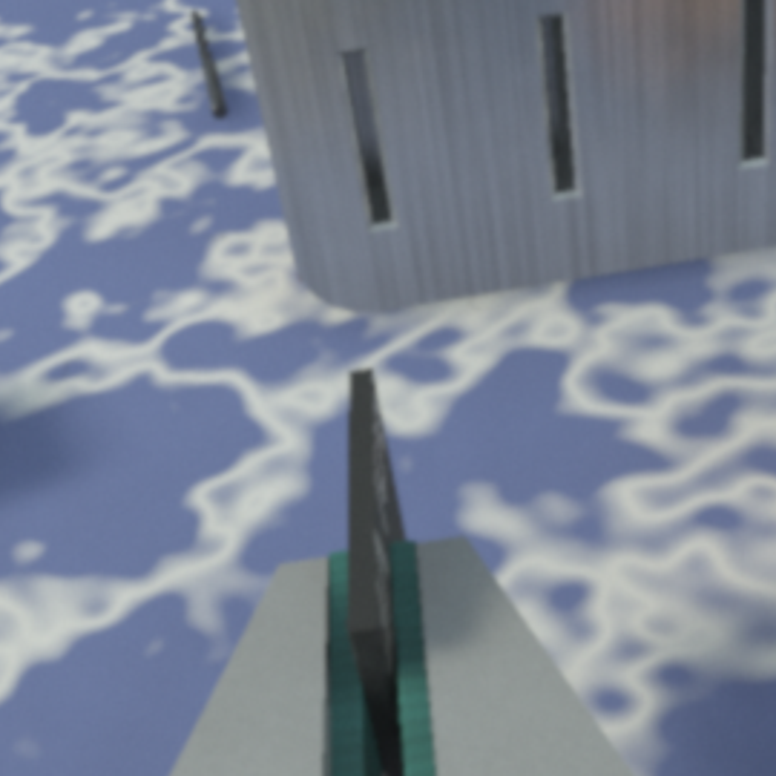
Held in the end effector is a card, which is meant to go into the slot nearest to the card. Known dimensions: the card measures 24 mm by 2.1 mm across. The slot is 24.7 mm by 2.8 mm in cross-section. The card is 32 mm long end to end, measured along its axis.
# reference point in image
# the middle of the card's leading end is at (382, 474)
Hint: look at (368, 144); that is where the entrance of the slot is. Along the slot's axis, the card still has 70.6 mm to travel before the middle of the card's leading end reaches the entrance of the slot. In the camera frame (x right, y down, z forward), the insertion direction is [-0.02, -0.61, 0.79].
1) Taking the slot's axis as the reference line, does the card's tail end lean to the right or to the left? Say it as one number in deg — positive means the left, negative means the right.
2
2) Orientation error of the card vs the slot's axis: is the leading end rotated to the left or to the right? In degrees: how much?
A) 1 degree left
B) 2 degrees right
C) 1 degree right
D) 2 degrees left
B
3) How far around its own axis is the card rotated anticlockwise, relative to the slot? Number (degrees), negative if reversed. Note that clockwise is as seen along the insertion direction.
0
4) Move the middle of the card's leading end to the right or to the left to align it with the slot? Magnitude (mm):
2.1 mm right
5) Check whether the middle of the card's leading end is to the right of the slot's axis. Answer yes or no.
no
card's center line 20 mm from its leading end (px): (386, 627)
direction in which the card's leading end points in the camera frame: [0.02, -0.61, 0.79]
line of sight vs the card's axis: 39 degrees
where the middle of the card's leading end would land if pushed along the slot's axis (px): (352, 146)
